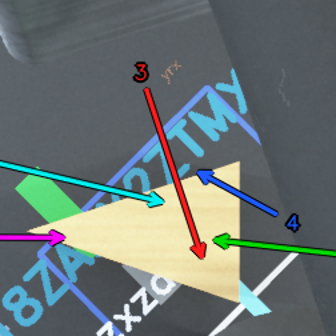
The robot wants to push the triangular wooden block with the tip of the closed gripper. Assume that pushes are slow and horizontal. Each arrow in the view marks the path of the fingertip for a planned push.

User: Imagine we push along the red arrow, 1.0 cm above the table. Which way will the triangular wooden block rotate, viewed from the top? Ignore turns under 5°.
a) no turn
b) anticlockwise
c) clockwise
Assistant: c
